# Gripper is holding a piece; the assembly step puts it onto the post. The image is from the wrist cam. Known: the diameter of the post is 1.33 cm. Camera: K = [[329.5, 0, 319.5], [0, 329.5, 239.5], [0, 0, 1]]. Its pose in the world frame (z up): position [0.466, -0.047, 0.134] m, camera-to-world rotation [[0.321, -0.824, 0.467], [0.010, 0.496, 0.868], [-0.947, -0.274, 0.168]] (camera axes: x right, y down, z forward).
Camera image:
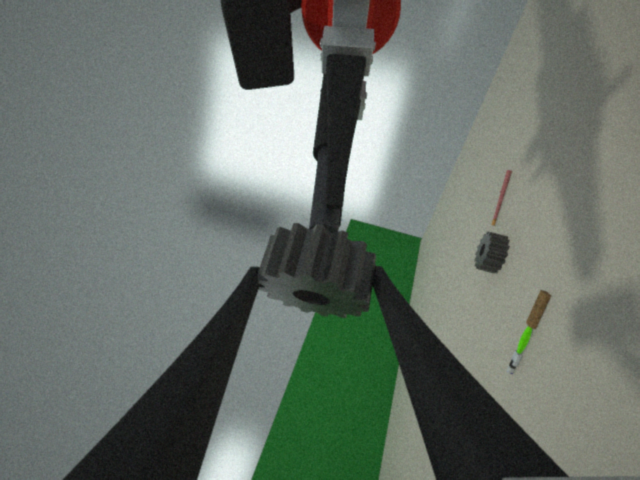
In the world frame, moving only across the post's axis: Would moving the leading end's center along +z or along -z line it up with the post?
+z
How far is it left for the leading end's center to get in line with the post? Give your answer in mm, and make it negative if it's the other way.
+0.4
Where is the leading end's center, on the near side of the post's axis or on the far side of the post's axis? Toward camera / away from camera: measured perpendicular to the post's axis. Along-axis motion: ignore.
Near side
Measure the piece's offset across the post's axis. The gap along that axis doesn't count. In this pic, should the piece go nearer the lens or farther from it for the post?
Farther
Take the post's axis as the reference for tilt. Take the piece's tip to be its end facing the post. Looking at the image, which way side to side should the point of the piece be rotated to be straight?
Left
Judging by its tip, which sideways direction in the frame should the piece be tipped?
Left
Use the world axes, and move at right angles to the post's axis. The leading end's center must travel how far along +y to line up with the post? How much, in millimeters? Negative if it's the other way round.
+5.8
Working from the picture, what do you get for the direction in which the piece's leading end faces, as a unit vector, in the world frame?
[0.99, -0.02, 0.10]
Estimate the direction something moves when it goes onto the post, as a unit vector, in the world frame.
[0.97, -0.02, 0.23]
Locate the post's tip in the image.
[323, 232]
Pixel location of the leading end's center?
[322, 252]
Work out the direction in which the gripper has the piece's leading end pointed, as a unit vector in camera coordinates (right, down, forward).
[0.22, -0.86, 0.47]
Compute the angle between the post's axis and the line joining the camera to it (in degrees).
60
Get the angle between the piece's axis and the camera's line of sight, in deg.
64
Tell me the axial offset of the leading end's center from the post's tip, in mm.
13.1
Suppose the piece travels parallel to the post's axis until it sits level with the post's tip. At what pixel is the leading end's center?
[325, 225]
